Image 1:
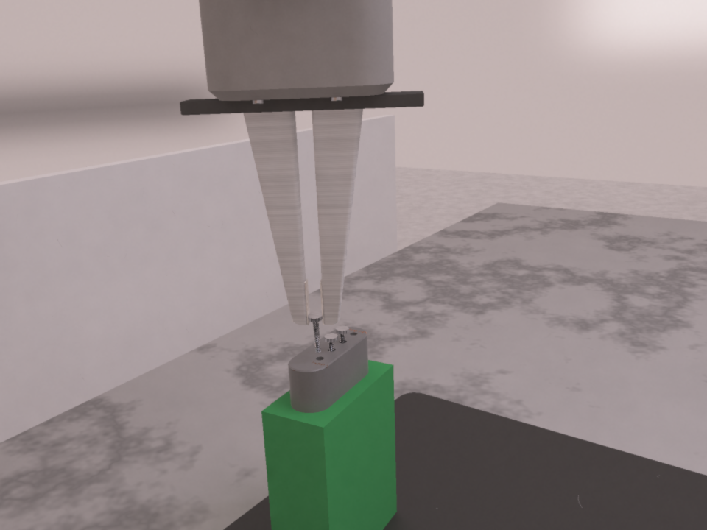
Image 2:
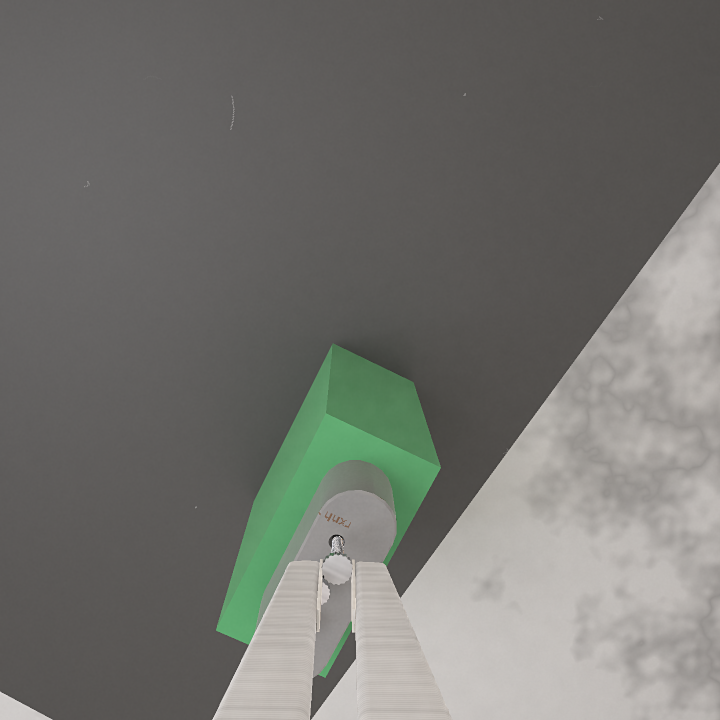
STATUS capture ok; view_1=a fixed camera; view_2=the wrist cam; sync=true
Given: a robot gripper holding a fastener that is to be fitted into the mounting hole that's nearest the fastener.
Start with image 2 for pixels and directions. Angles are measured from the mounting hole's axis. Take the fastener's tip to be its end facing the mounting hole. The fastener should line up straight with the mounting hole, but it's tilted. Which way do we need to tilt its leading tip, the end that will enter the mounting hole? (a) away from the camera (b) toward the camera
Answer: b
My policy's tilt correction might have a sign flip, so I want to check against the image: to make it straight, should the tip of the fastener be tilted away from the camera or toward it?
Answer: The tip should be tilted toward the camera.
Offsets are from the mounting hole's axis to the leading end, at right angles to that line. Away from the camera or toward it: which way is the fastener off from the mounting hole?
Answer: toward
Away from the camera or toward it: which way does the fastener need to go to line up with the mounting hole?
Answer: away
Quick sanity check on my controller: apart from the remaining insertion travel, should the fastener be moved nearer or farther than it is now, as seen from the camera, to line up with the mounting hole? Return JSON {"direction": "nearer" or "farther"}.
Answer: {"direction": "farther"}
